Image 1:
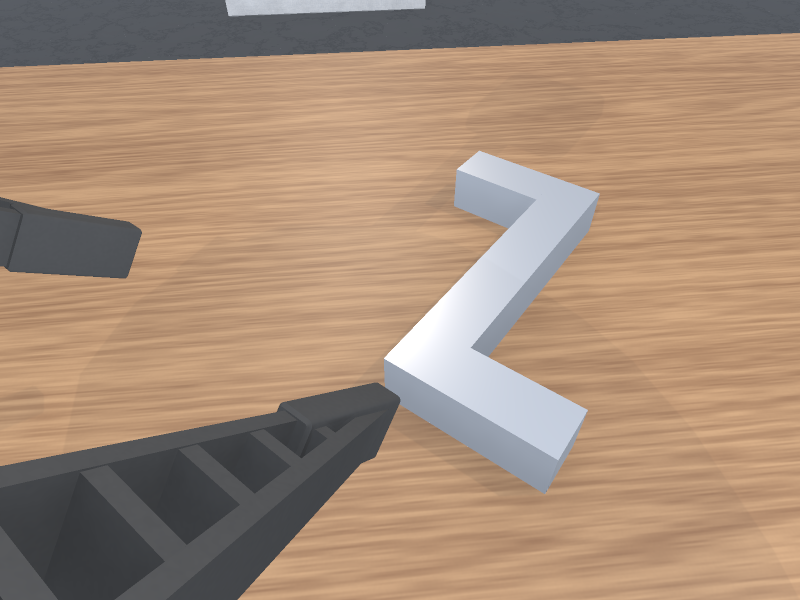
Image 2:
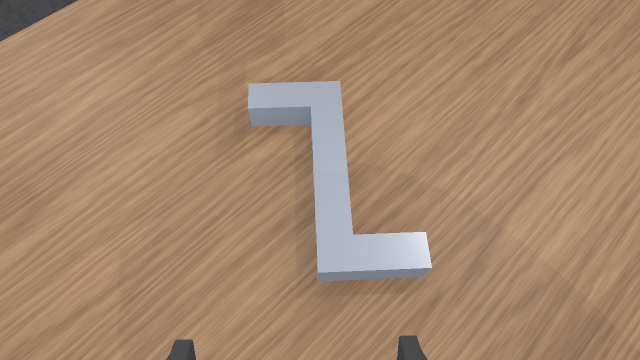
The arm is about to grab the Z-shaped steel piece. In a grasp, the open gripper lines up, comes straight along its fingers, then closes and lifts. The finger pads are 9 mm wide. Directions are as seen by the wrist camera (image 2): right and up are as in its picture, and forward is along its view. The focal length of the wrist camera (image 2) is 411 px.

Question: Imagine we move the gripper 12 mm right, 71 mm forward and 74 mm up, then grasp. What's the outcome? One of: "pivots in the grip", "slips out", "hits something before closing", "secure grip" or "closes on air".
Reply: closes on air

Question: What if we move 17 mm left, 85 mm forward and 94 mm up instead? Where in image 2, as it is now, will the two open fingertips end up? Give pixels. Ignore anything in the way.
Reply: (211, 106) and (335, 105)
